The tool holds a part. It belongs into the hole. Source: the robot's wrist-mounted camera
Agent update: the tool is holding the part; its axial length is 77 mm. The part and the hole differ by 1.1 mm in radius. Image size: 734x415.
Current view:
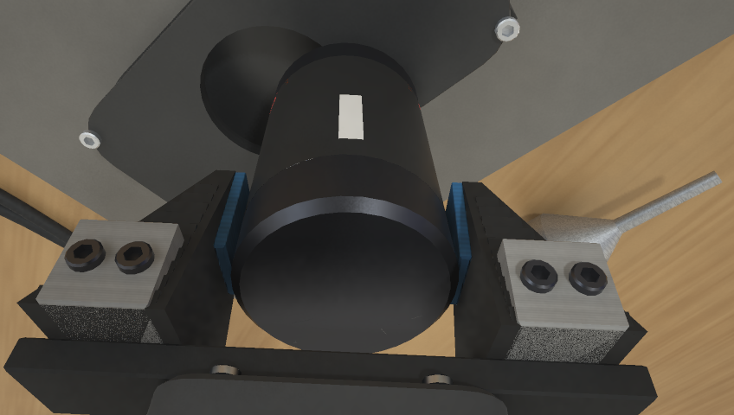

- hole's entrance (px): [276, 99]
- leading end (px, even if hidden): [346, 110]
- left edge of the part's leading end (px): [281, 96]
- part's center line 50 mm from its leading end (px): [346, 208]
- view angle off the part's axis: 28 degrees
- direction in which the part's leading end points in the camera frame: [-0.03, -0.61, 0.79]
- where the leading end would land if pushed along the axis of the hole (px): [346, 107]
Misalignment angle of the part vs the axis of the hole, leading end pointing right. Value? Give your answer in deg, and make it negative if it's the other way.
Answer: -3
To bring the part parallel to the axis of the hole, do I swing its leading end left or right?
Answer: right
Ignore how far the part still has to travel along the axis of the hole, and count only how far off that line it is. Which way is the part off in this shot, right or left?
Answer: It's off to the right.
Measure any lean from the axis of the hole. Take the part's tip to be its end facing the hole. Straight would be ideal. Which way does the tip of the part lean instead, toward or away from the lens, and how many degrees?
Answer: Away from the lens, 4°
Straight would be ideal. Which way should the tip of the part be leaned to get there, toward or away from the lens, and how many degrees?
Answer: Toward the lens, 4°
